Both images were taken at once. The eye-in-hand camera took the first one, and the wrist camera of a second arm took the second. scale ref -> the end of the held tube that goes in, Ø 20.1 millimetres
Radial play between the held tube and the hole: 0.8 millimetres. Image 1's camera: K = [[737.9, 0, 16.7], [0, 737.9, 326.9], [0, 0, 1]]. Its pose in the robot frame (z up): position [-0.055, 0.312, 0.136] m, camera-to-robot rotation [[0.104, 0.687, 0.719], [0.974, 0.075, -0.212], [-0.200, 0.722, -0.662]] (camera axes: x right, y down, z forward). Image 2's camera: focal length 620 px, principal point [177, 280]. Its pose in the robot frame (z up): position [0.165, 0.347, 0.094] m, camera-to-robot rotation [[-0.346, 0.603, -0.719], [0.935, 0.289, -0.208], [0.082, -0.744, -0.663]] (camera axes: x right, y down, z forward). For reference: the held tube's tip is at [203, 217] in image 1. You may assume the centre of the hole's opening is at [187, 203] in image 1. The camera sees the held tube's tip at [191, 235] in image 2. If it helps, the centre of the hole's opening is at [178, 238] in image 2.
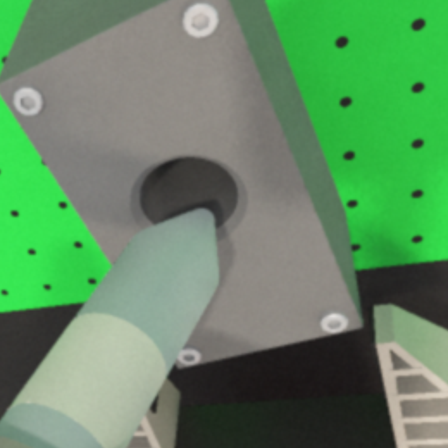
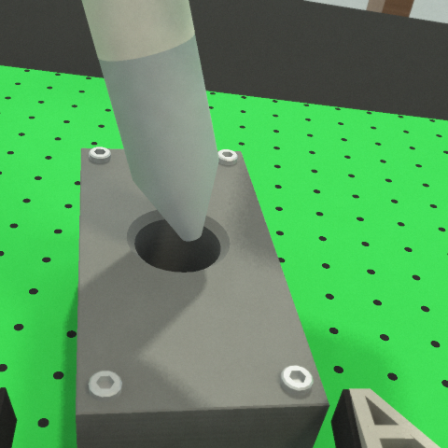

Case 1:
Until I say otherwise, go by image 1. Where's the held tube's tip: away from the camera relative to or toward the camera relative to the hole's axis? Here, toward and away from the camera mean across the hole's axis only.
Away

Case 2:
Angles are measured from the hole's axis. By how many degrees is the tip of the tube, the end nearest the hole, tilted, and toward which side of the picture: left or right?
19° to the right

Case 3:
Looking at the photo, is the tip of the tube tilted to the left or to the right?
To the right.
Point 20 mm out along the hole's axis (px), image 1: [183, 263]
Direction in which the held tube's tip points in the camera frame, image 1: [0.50, -0.64, 0.58]
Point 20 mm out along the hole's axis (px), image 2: [185, 168]
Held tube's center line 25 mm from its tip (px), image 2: [168, 139]
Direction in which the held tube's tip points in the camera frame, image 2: [0.21, 0.81, 0.54]
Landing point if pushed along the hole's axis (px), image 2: [190, 245]
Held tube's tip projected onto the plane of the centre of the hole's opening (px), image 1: [203, 209]

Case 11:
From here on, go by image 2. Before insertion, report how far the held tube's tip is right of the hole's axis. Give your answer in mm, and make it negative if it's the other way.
3

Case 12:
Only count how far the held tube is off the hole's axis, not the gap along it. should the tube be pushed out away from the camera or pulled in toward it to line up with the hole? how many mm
pushed out away from the camera, 2 mm

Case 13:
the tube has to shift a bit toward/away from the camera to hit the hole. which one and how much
away, 2 mm

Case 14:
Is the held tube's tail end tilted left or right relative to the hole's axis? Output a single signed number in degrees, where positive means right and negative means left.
-18

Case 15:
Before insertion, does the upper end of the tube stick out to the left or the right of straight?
left
